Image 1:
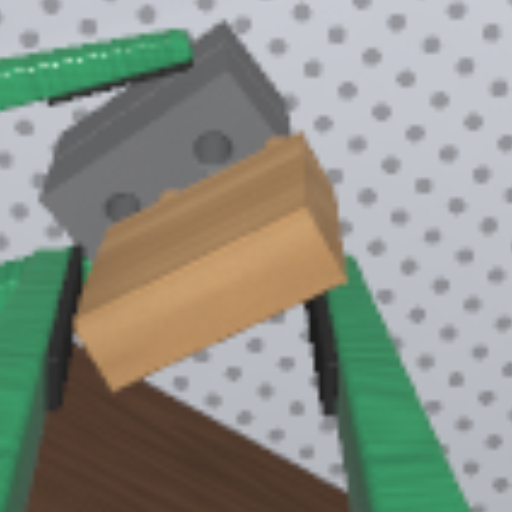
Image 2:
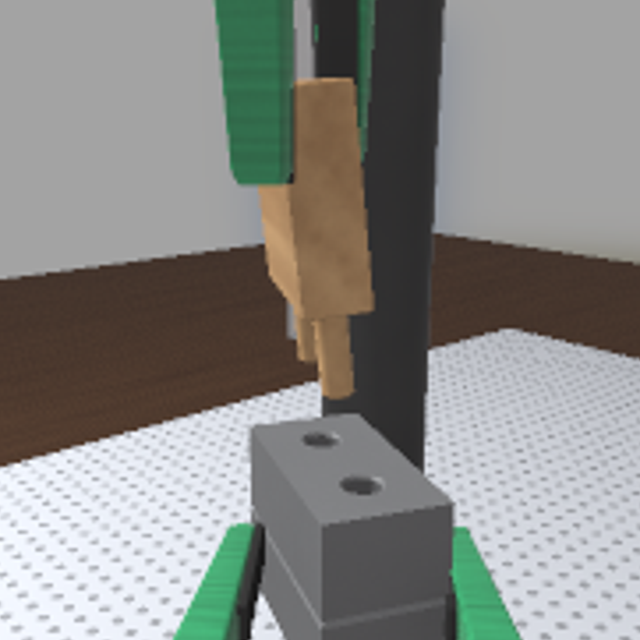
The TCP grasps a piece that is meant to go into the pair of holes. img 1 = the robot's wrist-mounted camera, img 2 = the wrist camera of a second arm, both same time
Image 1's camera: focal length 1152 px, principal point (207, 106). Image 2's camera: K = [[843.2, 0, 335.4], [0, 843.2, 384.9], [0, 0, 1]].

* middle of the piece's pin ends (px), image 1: (225, 178)

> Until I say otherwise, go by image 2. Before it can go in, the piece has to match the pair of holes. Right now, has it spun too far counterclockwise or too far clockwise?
clockwise

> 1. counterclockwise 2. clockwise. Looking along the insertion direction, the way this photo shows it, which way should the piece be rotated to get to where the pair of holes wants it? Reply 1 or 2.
1
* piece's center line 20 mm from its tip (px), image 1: (218, 222)
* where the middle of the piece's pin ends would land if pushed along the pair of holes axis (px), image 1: (224, 151)
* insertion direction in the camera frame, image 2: [-0.01, 0.95, 0.32]
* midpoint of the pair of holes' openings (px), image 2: (341, 460)

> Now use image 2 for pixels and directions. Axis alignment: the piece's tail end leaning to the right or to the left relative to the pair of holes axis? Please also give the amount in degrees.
6.0° left

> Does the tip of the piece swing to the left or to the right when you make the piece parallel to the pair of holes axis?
left
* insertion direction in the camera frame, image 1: [0.00, -0.35, 0.94]

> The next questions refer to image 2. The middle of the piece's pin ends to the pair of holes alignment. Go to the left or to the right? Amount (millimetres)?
3 mm right
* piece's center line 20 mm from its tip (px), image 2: (313, 262)

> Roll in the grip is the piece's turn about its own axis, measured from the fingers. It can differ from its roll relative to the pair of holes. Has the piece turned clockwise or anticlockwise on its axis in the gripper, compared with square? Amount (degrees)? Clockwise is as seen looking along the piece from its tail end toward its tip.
30.1° anticlockwise
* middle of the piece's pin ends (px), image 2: (325, 375)
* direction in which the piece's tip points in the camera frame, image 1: [0.06, -0.26, 0.96]
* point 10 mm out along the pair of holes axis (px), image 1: (165, 207)
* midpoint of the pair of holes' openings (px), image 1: (167, 182)

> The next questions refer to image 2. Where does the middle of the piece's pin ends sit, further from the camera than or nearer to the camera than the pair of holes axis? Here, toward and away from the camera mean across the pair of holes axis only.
further

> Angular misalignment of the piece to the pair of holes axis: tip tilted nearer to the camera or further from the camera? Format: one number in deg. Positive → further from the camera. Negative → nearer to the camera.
2.2
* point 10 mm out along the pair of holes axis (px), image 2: (341, 403)
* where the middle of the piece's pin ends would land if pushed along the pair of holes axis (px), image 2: (325, 435)
